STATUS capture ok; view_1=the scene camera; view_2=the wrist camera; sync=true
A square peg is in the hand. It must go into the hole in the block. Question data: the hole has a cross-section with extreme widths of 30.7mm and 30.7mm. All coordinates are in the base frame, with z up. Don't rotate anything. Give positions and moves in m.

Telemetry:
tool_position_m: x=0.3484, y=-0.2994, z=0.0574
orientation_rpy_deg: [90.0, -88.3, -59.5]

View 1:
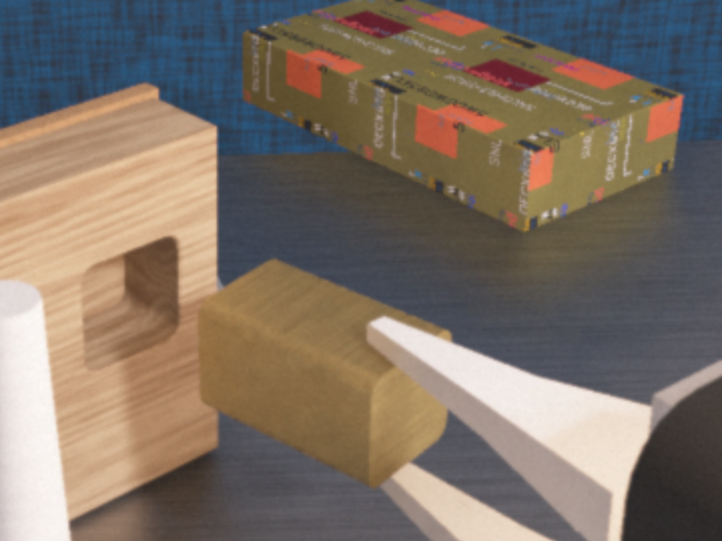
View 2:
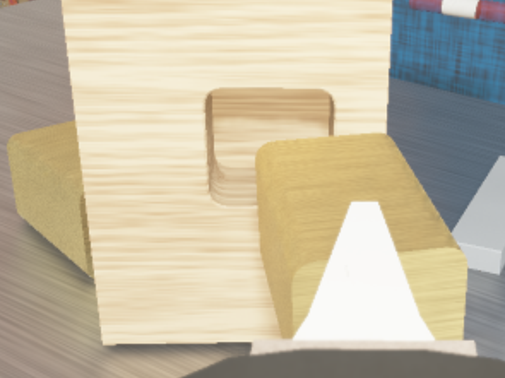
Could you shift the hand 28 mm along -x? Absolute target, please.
x=0.3204, y=-0.2994, z=0.0574
